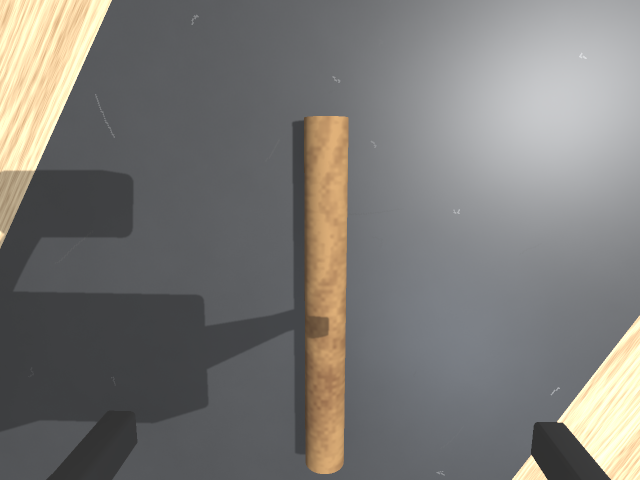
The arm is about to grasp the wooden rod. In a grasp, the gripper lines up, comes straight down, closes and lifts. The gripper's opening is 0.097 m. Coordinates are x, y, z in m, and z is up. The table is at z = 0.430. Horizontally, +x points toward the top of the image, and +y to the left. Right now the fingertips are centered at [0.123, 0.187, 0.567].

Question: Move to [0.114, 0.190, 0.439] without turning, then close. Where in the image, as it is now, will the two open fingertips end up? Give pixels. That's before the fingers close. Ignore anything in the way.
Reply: [234, 298] and [419, 301]

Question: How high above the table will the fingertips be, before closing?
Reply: 0.009 m

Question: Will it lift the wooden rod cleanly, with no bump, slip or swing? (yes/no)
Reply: yes

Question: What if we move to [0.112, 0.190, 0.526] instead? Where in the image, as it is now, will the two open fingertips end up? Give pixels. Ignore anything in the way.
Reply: [179, 385] and [465, 392]

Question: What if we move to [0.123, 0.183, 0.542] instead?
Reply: [183, 378] and [507, 386]
